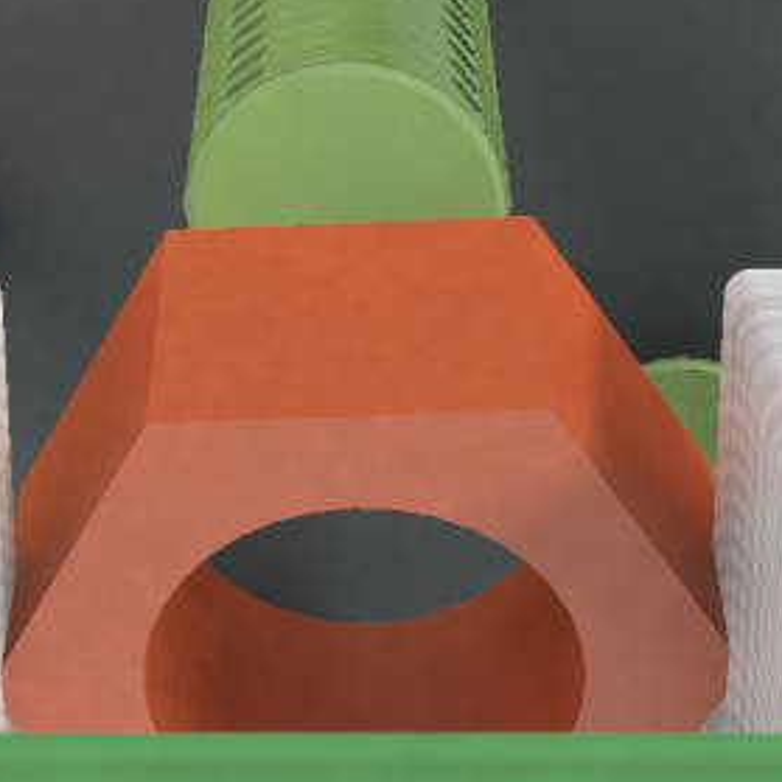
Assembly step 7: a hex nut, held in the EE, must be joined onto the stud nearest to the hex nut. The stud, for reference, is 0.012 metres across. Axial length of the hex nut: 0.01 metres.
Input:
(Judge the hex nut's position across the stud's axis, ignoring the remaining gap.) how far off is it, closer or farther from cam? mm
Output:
farther, 3 mm

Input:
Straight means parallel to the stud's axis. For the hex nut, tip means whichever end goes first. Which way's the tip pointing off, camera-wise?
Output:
Toward the camera.

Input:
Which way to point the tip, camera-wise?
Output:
Away from the camera.
